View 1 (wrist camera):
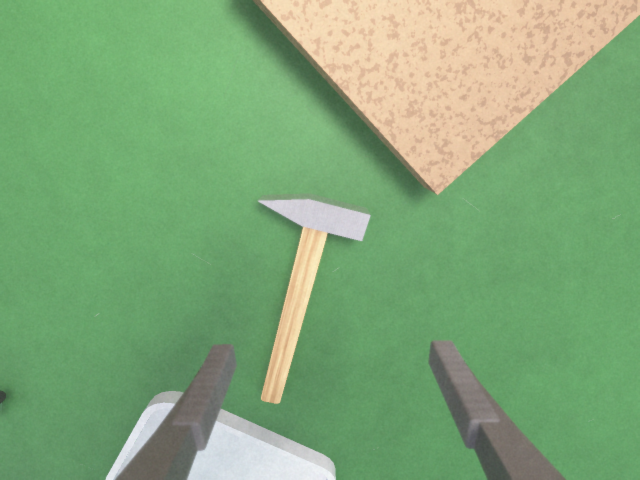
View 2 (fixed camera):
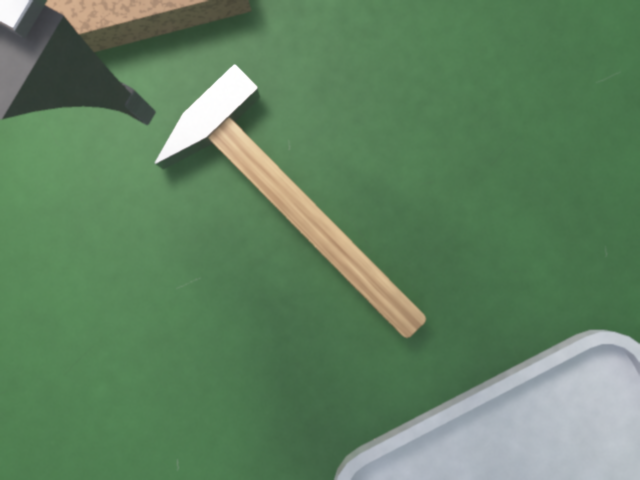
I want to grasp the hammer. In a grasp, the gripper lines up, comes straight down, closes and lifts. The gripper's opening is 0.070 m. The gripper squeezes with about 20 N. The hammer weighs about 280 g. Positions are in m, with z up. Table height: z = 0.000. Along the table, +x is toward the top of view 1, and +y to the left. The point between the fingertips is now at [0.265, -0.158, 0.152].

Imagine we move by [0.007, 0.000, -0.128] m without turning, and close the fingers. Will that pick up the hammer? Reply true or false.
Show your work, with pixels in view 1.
Open fingertips: [283, 228] and [375, 226]
Their height above the table: 0.024 m
Way in: clear.
Between the pads: nothing. They close 0.002 m short of it.
Answer: false

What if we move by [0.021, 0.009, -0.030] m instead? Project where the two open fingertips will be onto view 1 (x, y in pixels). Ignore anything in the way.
[230, 266] and [391, 262]

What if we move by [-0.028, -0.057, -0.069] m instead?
[363, 313] and [479, 311]
